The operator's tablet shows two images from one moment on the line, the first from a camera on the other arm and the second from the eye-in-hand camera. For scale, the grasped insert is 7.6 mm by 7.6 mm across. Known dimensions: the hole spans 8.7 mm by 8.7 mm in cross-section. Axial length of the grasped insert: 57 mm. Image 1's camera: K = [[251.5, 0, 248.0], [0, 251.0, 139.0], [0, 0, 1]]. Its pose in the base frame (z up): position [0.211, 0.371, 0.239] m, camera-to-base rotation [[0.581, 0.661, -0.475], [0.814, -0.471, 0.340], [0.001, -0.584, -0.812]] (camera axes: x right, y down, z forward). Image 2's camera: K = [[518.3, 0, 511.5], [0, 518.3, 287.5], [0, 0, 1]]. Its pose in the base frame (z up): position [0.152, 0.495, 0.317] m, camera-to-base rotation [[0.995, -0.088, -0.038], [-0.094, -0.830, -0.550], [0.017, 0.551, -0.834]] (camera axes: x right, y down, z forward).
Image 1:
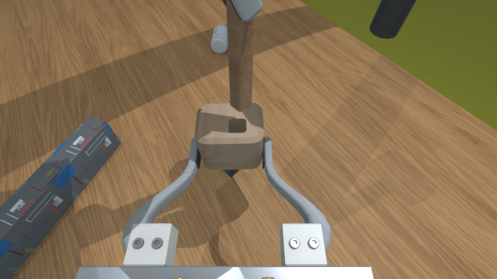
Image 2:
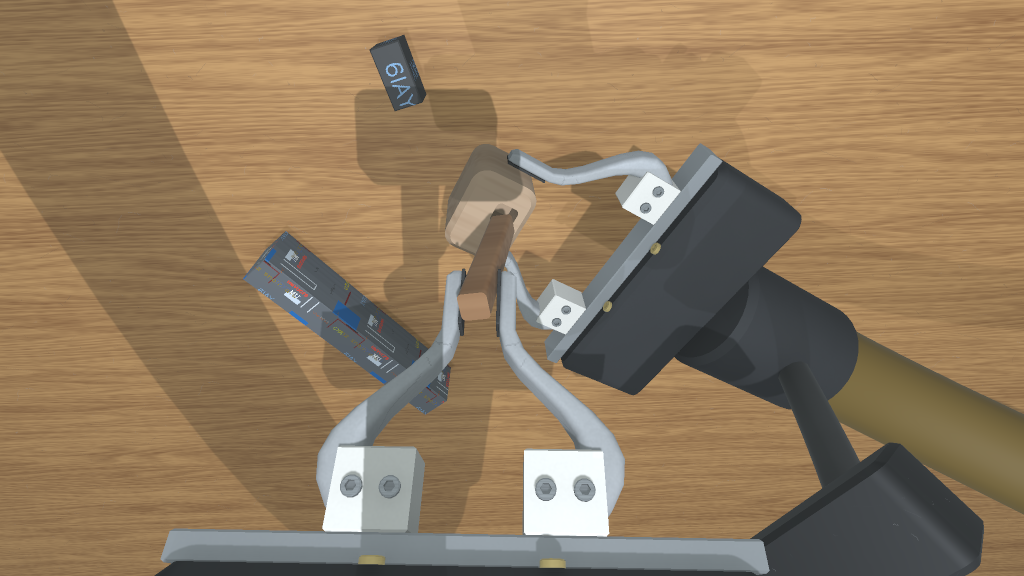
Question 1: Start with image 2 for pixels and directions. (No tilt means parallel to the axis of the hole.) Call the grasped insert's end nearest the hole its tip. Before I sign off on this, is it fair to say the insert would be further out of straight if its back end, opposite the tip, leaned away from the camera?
No

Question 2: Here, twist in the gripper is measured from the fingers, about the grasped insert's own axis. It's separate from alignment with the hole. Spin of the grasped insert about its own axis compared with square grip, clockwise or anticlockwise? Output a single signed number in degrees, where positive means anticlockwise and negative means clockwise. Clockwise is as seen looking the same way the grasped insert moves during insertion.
10

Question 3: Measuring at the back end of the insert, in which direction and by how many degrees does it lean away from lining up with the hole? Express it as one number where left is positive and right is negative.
+9°

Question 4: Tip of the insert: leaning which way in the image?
Right
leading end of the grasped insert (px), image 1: [240, 105]
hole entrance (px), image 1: [237, 125]
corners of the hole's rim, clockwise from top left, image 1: [228, 118], [246, 118], [246, 132], [228, 133]
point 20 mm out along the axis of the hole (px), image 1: [235, 97]
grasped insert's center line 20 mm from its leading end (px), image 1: [240, 64]
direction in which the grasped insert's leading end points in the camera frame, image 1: [-0.02, 0.71, 0.71]
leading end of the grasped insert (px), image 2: [502, 225]
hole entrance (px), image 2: [504, 216]
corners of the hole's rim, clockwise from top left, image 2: [499, 201], [519, 211], [508, 230], [488, 221]
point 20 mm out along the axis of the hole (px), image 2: [506, 243]
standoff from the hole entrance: 13 mm
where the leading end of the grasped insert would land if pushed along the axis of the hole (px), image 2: [501, 209]
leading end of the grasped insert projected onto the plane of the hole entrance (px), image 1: [241, 121]

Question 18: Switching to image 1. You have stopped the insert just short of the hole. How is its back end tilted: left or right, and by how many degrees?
Right, 2°

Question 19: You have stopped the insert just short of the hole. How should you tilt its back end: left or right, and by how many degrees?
Left, 2°
